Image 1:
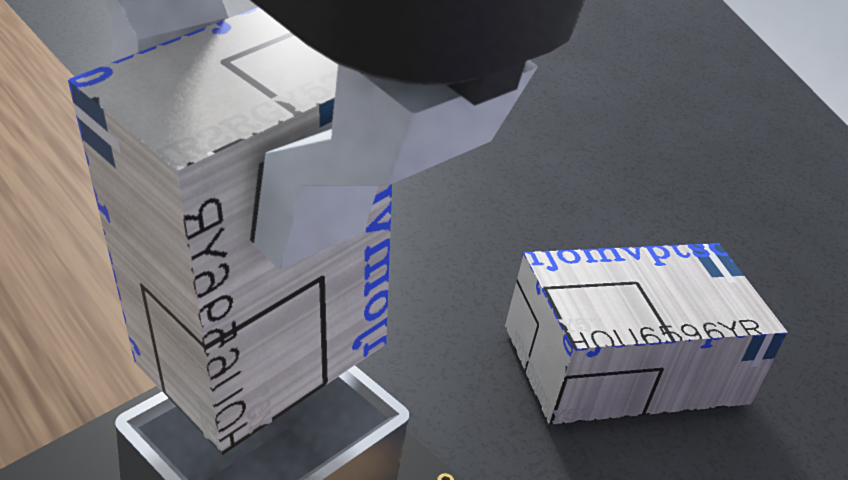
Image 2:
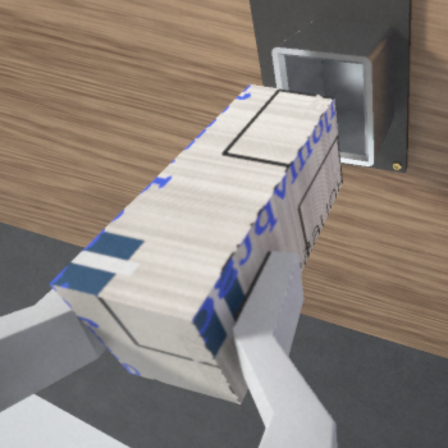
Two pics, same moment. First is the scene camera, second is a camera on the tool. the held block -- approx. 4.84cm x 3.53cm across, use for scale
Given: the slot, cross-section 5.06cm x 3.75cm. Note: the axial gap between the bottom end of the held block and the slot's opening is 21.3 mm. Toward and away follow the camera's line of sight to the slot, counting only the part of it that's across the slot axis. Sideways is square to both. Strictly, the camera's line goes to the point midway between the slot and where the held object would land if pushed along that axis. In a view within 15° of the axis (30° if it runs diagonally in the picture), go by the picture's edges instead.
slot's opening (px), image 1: x=267, y=417
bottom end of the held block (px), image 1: x=262, y=353
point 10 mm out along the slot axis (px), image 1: x=268, y=390
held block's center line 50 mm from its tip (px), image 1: x=247, y=192
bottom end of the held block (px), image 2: x=299, y=136
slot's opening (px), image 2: x=325, y=110
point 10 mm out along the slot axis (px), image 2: x=316, y=121
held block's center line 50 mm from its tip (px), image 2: x=226, y=245
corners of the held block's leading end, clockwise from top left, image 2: x=249, y=84, x=334, y=97, x=343, y=182, x=270, y=169
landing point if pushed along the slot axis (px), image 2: x=320, y=110
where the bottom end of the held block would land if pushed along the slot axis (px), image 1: x=259, y=413
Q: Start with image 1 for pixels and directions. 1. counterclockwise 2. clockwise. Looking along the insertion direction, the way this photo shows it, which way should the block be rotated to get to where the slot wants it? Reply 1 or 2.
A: 1
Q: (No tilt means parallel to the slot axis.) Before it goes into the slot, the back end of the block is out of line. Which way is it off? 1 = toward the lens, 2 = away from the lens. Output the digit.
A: 1
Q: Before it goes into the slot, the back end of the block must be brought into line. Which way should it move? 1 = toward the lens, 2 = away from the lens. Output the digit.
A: 2
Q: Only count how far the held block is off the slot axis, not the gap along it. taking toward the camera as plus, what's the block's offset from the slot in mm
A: -1.5 mm
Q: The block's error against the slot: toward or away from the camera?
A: Away
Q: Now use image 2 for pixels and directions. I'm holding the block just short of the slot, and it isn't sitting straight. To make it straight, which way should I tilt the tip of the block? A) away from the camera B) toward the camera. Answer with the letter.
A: A
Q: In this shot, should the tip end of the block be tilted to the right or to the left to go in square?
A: It should be tilted to the right.
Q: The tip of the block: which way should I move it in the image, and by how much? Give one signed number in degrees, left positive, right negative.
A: -4°
